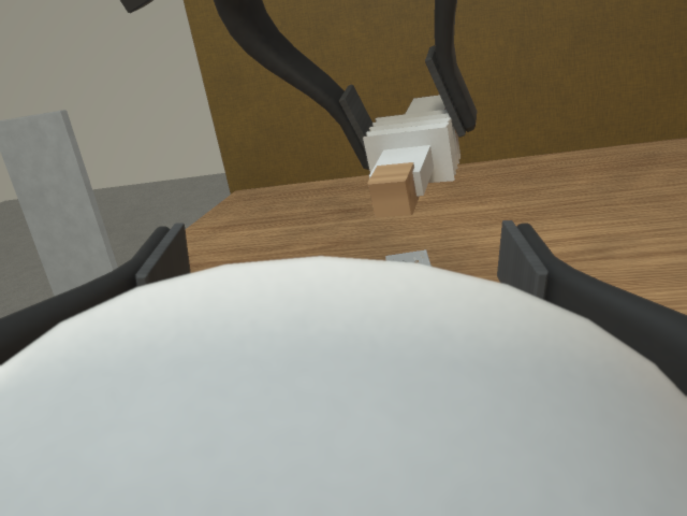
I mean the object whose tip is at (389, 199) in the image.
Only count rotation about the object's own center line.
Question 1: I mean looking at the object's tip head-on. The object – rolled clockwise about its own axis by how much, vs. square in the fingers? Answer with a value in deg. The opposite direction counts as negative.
15
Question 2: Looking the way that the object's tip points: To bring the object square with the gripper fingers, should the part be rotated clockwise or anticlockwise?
clockwise
